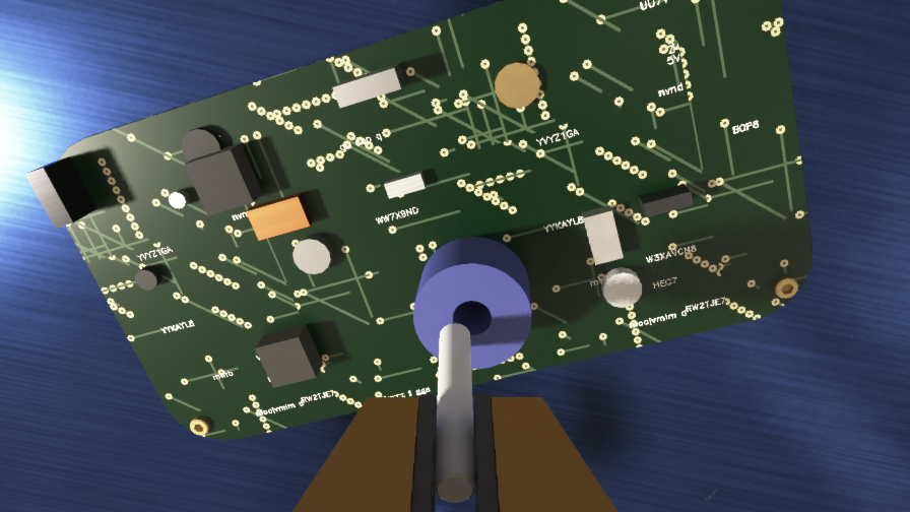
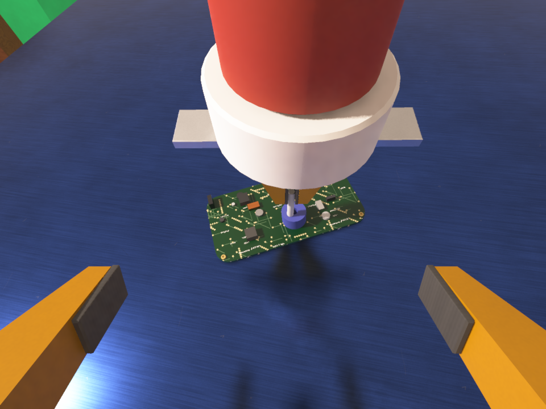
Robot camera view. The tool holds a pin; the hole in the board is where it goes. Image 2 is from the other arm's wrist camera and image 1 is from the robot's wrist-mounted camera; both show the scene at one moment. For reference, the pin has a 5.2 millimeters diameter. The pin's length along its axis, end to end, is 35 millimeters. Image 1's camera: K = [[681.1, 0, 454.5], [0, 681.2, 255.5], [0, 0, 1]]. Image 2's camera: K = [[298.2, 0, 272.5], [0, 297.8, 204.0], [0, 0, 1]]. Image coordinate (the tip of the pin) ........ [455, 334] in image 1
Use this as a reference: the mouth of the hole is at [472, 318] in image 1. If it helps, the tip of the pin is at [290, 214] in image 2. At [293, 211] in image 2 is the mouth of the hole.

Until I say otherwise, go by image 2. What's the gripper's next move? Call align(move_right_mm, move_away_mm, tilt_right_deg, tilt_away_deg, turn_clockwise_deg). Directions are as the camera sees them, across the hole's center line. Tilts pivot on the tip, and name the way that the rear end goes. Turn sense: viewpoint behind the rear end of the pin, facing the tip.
align(2.9, 3.0, -3, 5, 0)
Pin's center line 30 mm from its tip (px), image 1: [455, 463]
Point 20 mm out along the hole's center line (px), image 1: [466, 384]
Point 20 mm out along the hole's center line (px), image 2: [293, 196]
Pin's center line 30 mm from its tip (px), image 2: [291, 194]
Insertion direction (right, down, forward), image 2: [0.08, 0.56, 0.83]
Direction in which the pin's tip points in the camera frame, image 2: [0.02, 0.49, 0.87]
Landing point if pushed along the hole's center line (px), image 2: [290, 214]
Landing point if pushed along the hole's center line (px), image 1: [455, 333]
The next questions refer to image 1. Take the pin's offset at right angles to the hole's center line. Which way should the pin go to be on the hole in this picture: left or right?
right
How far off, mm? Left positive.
2.6 mm
